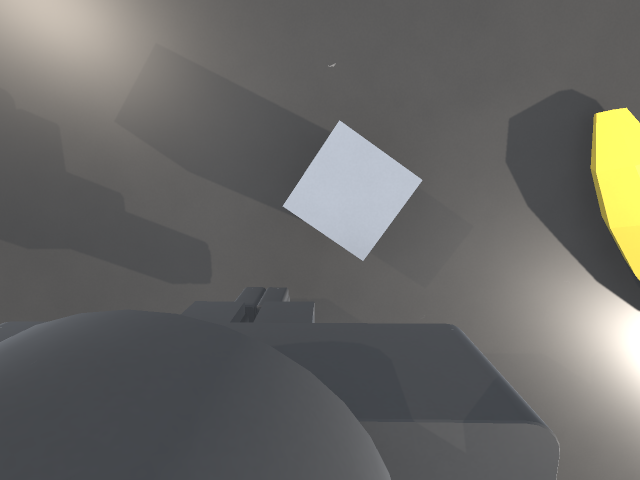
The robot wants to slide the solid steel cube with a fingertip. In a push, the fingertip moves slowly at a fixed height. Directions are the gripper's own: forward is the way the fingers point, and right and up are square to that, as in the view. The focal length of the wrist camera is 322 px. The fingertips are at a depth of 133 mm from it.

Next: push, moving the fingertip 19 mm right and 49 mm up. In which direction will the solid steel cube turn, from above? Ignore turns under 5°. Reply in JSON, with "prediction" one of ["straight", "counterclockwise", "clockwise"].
{"prediction": "clockwise"}
